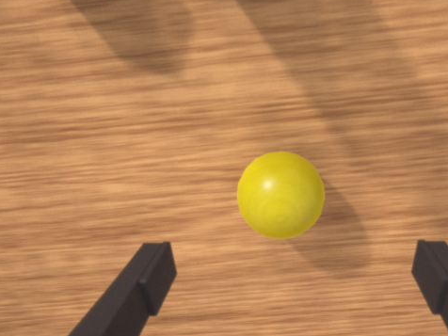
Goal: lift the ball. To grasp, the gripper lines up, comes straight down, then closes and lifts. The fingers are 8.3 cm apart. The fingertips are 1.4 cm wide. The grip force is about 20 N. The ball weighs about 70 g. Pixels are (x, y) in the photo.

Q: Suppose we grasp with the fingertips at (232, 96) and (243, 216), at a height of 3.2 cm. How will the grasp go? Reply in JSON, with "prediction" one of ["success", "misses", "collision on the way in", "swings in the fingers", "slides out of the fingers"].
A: {"prediction": "collision on the way in"}
